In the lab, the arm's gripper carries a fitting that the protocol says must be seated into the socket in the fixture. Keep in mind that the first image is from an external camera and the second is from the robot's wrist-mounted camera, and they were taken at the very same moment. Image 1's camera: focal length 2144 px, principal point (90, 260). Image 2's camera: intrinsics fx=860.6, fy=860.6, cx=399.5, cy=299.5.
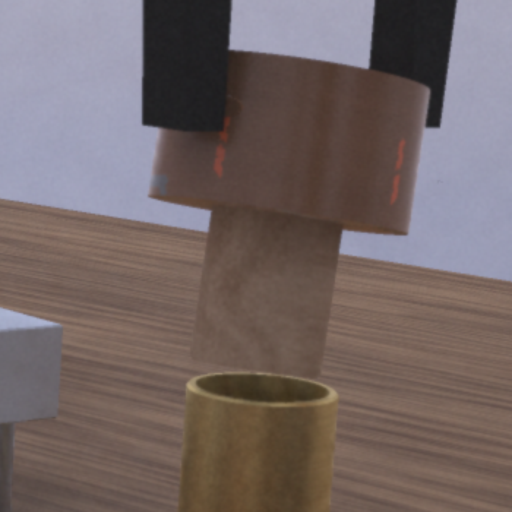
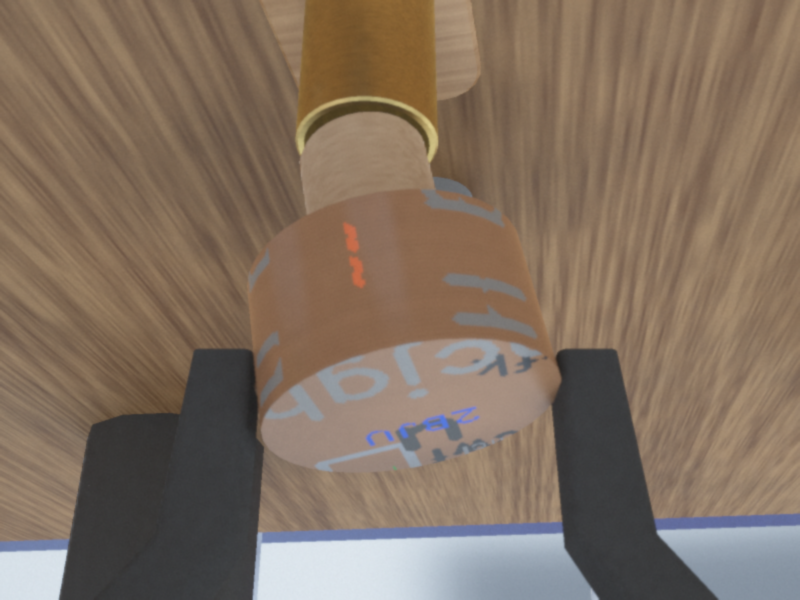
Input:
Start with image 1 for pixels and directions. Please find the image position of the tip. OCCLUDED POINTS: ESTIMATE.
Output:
(254, 369)
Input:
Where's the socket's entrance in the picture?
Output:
(262, 387)
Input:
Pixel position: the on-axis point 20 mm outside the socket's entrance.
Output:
(272, 249)
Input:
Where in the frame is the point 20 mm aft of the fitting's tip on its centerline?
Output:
(275, 231)
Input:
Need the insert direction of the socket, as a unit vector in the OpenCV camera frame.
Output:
[-0.06, 0.99, 0.14]
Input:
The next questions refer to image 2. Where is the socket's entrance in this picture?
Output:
(366, 146)
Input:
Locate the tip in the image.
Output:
(361, 154)
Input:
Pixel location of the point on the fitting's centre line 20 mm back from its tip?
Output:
(383, 263)
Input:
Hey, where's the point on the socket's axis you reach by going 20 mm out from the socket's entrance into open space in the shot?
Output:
(364, 258)
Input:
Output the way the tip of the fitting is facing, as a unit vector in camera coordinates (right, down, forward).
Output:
[-0.17, -0.84, 0.51]
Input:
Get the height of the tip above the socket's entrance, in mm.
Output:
2.5 mm
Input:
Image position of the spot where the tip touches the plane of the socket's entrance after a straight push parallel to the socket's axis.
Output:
(362, 141)
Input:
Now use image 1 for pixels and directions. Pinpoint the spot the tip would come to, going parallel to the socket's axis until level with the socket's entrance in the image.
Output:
(253, 386)
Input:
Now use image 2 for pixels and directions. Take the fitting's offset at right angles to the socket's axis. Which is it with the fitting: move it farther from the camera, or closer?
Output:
Move it farther from the camera, 1.2 mm.
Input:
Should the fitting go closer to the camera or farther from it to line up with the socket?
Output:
Farther
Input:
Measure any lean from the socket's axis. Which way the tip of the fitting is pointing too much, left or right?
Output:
It points too much to the left.
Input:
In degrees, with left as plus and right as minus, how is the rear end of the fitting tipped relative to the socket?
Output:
-10°
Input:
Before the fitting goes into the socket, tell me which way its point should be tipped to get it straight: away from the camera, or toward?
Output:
Toward
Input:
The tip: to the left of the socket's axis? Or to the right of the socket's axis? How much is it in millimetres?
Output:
left, 0.7 mm
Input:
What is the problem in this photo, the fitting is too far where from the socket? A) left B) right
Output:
A
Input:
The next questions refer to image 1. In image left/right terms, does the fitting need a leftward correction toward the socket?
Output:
No
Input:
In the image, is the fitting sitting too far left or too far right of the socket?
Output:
Left
